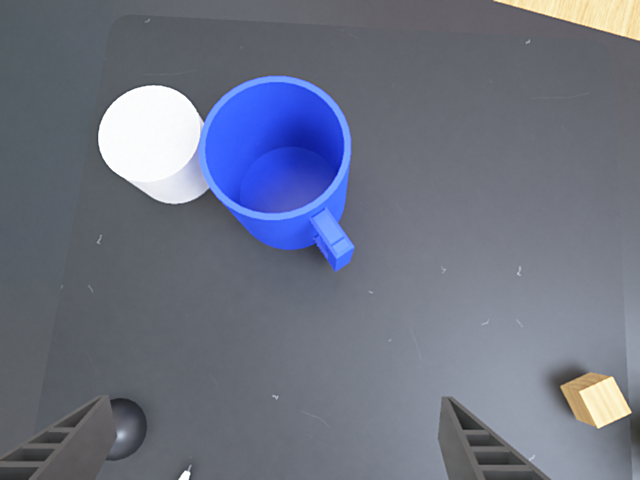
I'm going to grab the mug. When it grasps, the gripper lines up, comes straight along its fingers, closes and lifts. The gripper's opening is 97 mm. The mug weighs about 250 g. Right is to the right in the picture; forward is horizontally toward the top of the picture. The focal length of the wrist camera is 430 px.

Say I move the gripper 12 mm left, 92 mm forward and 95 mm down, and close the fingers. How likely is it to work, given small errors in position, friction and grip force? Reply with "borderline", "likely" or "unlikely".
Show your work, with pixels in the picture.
Open fingertips: (192, 203) and (366, 202)
Their height above the table: 90 mm
Way in: clear.
The fingers overlap it by 12 mm from their tips.
They meet a corner or a slope.
That's too steep for friction to hold.
Answer: unlikely
